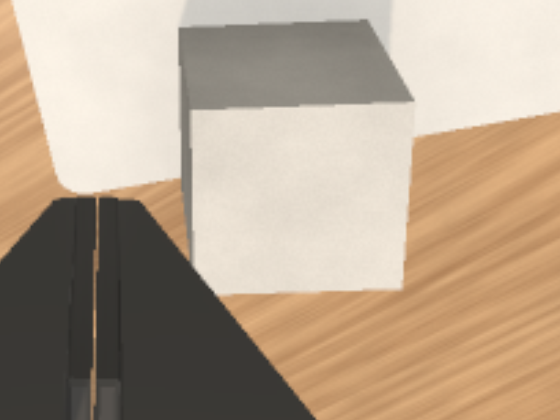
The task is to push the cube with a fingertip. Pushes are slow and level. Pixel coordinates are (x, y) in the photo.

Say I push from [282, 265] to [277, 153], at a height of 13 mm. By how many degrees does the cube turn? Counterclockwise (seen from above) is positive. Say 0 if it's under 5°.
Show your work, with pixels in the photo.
In the photo, it goes mostly up.
The center of mass is at [284, 151]. Projected to the push's height, it's at [276, 125].
The push's line passes through the center of mass.
Pushing up, through the center of mass, slides it with almost no turn.
Answer: 0
